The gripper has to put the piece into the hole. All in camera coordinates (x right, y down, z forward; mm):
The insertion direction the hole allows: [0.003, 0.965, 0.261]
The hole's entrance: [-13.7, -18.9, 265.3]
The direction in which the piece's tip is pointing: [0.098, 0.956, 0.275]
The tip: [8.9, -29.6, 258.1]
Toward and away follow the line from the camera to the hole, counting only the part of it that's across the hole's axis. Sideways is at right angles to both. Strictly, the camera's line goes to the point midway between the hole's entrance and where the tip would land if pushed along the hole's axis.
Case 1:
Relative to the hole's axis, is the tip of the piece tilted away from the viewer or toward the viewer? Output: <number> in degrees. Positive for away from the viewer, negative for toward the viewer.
1
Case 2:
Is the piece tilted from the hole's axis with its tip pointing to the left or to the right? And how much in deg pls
5° right
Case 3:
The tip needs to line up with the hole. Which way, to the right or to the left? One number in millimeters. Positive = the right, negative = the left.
-22.6
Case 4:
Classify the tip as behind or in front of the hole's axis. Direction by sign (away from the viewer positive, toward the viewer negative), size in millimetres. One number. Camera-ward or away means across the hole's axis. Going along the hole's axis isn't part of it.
-4.4
